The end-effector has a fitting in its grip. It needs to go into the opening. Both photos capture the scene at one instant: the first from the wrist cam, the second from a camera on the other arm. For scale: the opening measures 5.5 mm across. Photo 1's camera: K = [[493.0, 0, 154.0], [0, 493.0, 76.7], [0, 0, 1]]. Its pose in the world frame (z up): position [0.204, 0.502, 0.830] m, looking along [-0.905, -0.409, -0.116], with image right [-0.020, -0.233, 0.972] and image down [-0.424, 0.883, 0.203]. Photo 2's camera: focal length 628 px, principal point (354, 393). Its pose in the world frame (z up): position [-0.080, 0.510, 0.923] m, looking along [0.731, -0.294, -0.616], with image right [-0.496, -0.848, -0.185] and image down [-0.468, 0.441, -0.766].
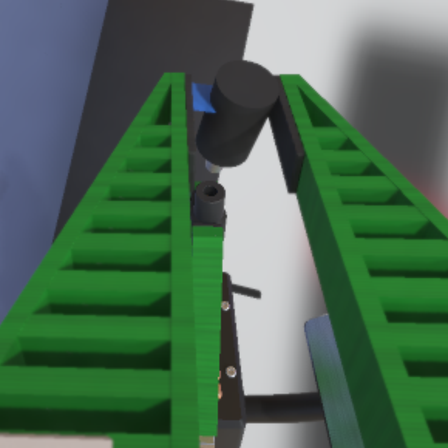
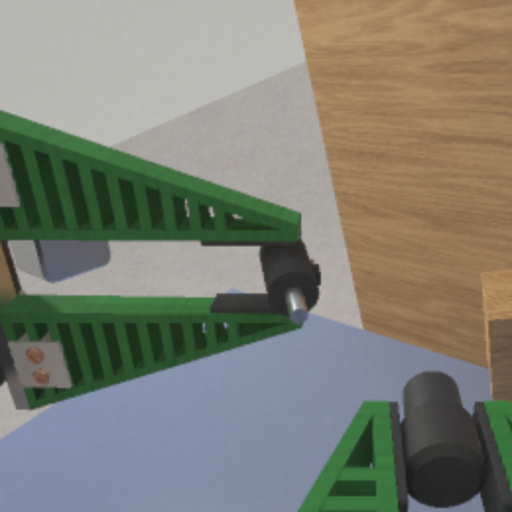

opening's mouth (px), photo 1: (210, 191)
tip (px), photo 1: (213, 165)
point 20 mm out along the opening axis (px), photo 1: (213, 153)
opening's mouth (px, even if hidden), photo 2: (430, 394)
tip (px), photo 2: (299, 316)
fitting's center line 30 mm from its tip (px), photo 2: (285, 263)
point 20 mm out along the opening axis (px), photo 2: (422, 348)
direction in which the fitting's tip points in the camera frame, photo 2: [0.21, 0.64, -0.74]
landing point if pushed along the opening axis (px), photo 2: (282, 407)
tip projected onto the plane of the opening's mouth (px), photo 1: (205, 261)
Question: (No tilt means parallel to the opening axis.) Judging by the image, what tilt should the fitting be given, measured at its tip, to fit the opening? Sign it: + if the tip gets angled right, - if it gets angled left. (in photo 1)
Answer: 9.8°
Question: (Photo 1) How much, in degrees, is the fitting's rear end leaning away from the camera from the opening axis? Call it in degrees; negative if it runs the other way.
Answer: -11.5
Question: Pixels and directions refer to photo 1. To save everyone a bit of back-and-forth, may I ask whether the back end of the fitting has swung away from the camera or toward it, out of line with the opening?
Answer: Toward
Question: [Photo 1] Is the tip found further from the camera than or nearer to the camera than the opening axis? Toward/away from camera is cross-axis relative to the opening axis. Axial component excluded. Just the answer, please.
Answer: nearer
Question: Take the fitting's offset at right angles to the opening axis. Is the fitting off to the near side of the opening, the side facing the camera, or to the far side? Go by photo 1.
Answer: near
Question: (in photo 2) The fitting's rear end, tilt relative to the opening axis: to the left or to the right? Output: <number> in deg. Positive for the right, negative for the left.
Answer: -12.6
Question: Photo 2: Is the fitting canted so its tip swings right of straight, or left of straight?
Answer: Right
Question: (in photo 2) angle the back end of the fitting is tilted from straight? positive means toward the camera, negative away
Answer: +8.3°
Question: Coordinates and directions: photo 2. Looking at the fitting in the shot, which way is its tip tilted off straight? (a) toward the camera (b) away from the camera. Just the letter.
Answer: b
